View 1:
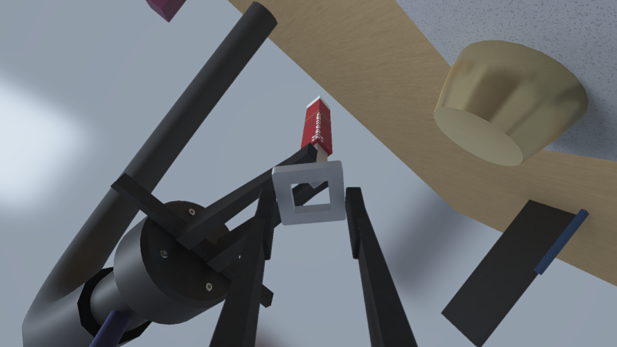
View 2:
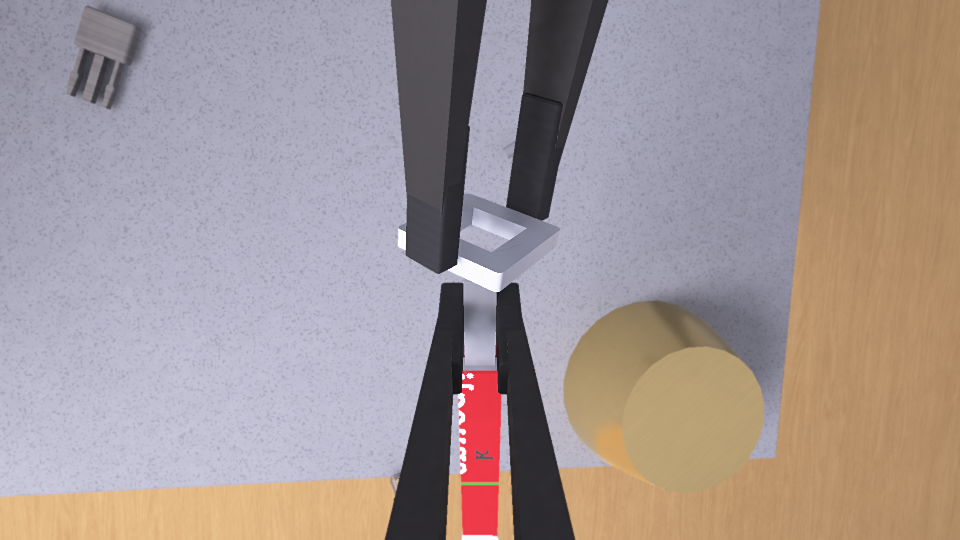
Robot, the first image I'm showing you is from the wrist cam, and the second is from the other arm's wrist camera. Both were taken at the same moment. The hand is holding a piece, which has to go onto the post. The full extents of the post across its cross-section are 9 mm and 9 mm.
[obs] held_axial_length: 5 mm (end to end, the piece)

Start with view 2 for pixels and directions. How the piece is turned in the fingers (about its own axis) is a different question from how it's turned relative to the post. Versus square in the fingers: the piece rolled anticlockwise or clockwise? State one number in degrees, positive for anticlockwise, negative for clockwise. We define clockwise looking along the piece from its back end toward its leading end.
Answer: 6
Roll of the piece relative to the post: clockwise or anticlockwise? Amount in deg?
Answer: Clockwise, 34°
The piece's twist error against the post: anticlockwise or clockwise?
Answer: The twist error is clockwise.
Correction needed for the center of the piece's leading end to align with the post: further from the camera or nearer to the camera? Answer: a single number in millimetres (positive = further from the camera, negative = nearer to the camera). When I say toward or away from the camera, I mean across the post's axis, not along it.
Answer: 2.5
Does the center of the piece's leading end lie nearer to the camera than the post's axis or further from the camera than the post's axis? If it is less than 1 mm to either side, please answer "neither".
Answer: Nearer
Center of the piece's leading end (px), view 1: [310, 190]
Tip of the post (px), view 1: [315, 178]
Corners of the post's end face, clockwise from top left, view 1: [304, 177], [316, 168], [326, 179], [314, 187]
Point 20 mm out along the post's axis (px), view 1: [314, 200]
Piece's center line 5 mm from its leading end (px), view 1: [310, 197]
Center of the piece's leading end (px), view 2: [479, 246]
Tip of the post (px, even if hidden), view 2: [479, 271]
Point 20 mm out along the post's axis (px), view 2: [479, 204]
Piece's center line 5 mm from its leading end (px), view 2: [481, 229]
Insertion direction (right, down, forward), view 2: [0.00, 0.86, 0.51]
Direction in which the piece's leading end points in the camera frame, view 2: [-0.10, 0.84, 0.53]
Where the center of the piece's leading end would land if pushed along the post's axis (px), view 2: [479, 276]
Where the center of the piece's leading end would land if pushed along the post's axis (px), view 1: [311, 181]
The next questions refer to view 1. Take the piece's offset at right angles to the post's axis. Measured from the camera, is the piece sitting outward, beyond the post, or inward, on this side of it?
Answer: Outward
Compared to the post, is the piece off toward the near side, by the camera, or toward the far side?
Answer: Toward the far side, 1.7 mm.
